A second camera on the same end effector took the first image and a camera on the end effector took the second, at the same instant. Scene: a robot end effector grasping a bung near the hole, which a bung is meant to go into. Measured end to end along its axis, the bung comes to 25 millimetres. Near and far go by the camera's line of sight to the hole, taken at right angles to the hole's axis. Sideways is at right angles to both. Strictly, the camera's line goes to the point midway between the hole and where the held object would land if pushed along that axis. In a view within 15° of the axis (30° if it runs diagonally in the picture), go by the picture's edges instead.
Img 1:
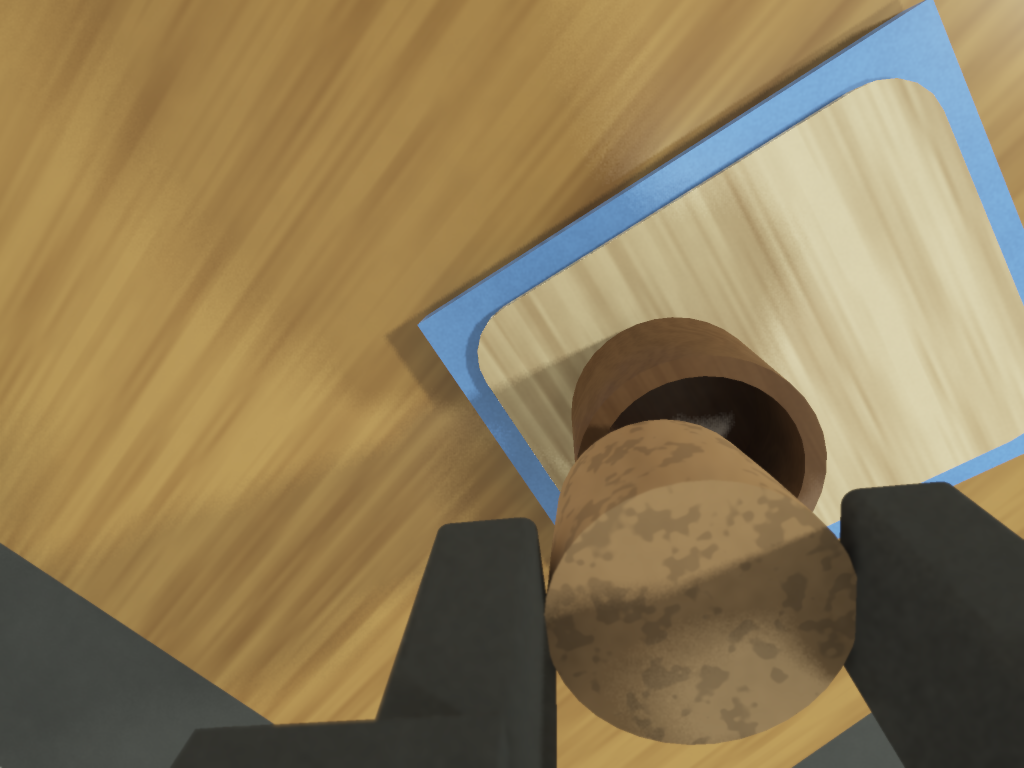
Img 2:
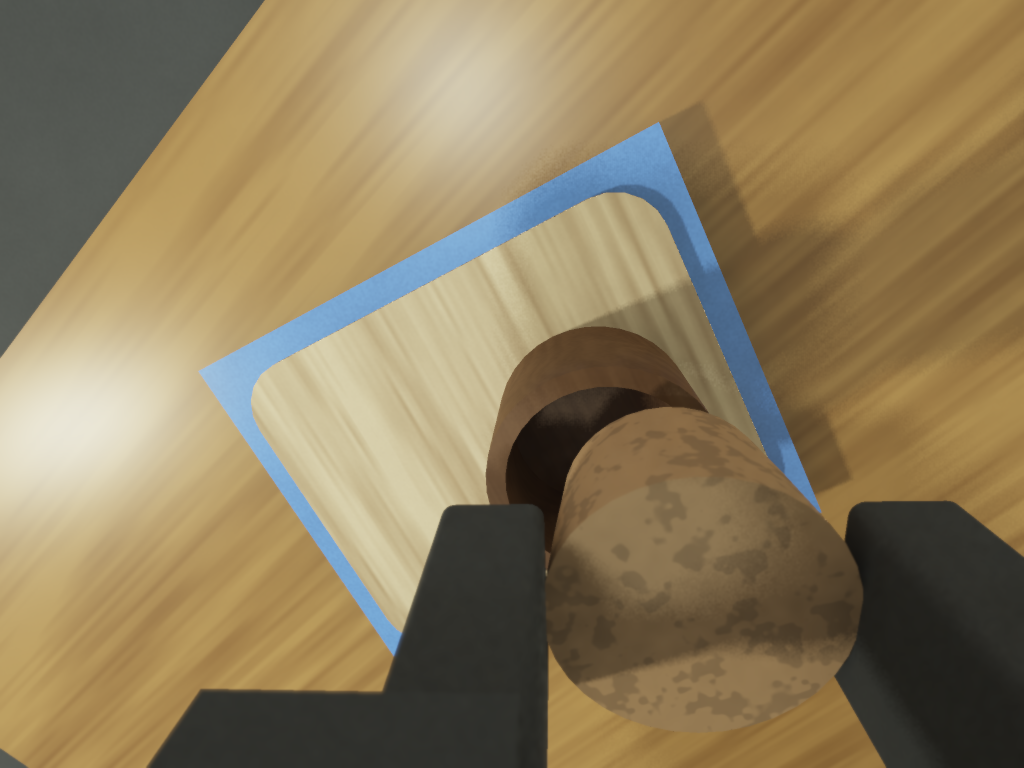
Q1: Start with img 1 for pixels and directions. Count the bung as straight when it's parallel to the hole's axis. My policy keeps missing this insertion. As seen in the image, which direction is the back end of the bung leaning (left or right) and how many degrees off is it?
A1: Right, 2 degrees
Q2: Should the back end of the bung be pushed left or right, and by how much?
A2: Left, 2°
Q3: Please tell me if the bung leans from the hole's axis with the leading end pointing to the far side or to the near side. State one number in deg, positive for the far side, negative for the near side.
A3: 1
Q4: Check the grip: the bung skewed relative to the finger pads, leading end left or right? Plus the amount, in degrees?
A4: 2° left
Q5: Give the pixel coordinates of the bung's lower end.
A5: (658, 514)
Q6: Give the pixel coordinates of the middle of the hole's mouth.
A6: (699, 473)
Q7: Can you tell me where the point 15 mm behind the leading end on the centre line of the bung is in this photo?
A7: (680, 571)
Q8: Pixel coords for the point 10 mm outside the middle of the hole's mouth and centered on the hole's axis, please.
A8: (714, 504)
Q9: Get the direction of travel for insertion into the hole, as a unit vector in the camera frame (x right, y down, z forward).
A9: [0.06, -0.31, 0.95]
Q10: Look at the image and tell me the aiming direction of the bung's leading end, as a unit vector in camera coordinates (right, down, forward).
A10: [0.04, -0.28, 0.96]
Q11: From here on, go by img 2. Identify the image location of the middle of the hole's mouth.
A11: (605, 482)
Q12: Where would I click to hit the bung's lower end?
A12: (665, 501)
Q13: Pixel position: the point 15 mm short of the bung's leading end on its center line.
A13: (682, 562)
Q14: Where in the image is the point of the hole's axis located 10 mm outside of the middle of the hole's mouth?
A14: (611, 513)
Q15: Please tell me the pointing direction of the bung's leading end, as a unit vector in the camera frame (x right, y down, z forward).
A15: [0.09, -0.34, 0.94]
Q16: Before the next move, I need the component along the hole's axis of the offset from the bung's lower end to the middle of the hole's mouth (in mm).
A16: 9.2
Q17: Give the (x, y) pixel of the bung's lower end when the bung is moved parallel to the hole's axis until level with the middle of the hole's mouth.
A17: (655, 473)
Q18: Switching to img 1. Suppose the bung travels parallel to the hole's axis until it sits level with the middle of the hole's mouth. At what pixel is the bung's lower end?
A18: (649, 486)
